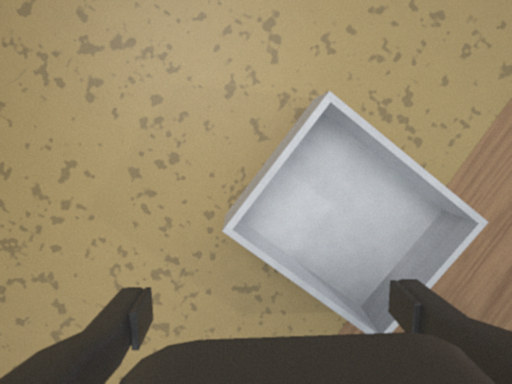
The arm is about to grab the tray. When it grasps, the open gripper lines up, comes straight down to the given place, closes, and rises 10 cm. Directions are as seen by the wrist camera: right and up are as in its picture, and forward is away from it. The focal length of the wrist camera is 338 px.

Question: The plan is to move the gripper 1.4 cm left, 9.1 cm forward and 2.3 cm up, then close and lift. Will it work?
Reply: Yes
